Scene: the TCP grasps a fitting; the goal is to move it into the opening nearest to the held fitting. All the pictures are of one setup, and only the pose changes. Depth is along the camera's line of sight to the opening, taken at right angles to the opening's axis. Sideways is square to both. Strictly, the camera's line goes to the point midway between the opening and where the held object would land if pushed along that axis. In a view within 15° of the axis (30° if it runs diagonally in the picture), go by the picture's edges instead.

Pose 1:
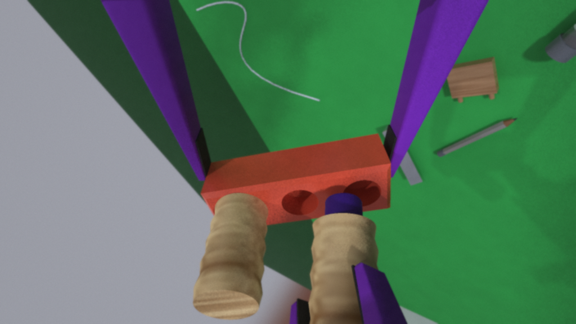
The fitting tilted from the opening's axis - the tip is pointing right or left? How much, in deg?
9 deg right

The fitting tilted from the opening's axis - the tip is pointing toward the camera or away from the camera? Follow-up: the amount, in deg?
12 deg toward

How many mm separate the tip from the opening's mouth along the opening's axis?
5 mm

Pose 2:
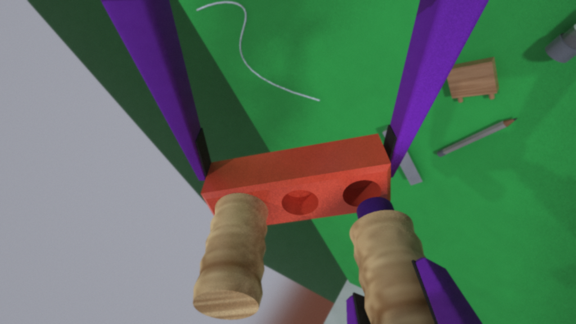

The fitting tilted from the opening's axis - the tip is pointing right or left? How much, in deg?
0 deg

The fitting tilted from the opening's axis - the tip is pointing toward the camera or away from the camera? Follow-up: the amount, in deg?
0 deg

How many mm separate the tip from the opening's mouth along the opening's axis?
5 mm

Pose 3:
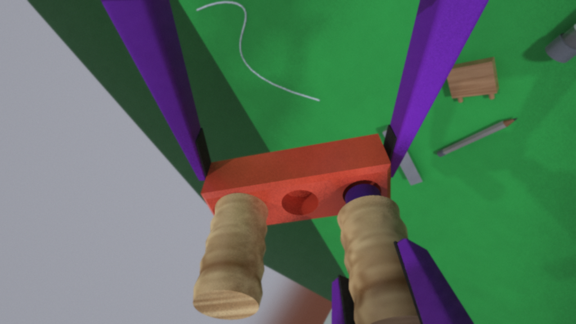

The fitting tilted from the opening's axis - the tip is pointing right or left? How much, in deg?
0 deg

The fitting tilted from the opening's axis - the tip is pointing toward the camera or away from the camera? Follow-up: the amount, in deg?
0 deg

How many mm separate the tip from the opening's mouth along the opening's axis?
1 mm

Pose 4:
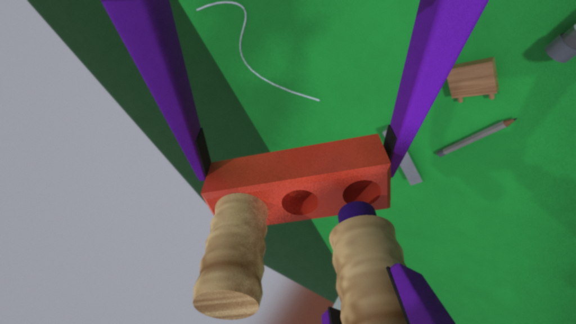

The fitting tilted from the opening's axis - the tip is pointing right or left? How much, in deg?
1 deg left

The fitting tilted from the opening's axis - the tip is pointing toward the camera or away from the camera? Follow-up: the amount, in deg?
1 deg away

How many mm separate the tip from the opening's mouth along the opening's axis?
9 mm

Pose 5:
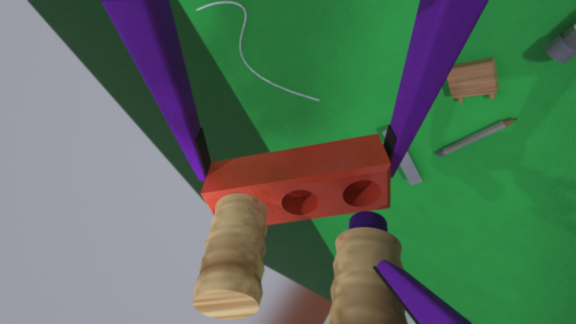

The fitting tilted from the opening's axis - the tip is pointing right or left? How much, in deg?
12 deg right

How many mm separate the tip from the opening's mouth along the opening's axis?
11 mm

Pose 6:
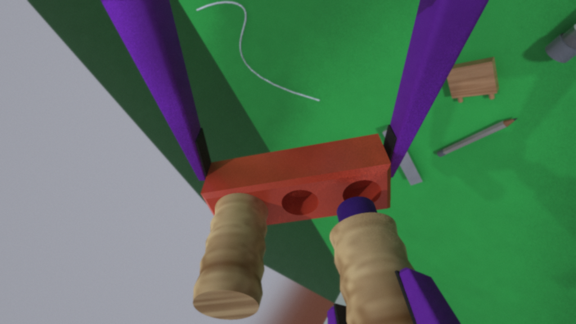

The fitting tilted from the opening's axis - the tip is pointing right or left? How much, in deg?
3 deg left

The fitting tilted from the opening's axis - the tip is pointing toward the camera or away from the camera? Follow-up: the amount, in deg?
4 deg toward

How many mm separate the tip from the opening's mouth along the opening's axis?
10 mm
